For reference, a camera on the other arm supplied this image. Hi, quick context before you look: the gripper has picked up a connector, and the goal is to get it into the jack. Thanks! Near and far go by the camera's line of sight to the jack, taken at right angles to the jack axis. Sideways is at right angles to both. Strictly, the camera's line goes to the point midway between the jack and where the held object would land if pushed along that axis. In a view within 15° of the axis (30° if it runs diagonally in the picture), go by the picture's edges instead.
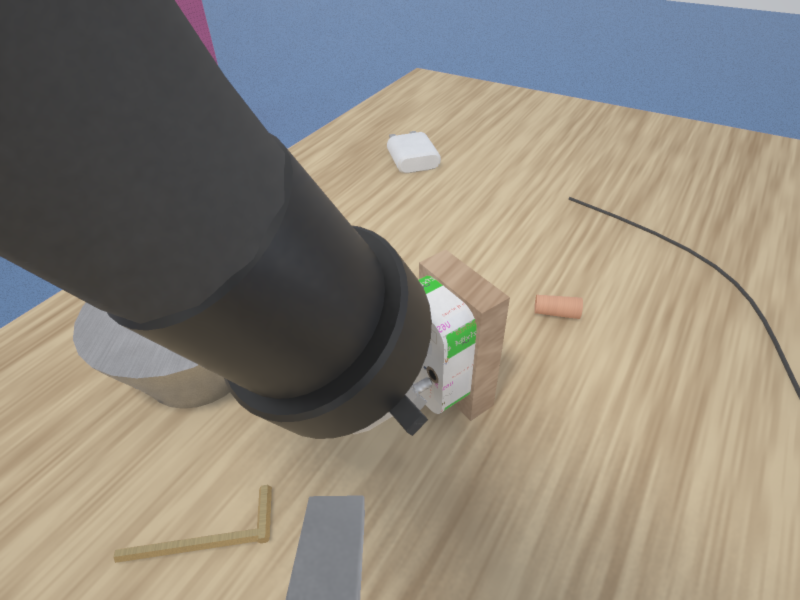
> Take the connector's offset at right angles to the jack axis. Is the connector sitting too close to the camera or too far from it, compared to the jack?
Too far
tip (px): x=430, y=381
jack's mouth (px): x=432, y=374
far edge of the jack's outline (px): x=430, y=376
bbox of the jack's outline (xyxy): [428, 369, 436, 380]
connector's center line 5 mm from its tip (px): x=422, y=385
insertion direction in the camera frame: [0.81, -0.42, 0.42]
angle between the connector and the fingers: 63 degrees
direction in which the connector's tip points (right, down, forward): [0.83, -0.42, 0.38]
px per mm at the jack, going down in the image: 2.0
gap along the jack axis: 1.3 mm
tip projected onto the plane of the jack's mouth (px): x=432, y=379
